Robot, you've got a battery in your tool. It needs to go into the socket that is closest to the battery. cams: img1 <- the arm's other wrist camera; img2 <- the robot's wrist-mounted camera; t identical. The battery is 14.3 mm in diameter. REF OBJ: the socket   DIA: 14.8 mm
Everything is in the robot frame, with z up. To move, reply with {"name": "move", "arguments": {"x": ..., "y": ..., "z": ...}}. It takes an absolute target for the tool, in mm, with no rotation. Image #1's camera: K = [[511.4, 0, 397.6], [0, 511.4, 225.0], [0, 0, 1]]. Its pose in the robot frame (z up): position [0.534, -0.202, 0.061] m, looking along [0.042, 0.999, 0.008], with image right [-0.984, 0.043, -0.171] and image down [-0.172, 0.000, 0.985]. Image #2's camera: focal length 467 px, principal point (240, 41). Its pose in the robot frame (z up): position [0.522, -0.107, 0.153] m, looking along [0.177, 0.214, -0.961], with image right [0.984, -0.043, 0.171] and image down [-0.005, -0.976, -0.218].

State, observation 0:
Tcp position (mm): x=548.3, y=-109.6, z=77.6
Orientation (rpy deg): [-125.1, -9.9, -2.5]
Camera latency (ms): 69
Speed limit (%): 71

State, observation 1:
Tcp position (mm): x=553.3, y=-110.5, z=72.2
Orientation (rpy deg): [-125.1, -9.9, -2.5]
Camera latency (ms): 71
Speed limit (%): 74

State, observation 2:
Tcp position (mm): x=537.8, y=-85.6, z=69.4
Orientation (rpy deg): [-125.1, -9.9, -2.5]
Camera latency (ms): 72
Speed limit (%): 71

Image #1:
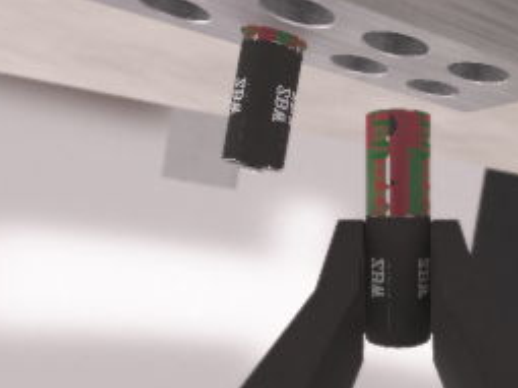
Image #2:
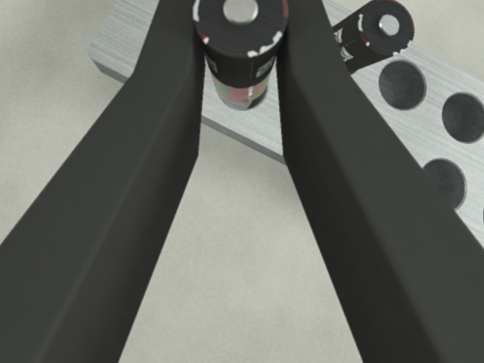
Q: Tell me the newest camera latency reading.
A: 72 ms

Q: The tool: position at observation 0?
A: x=548.3, y=-109.6, z=77.6
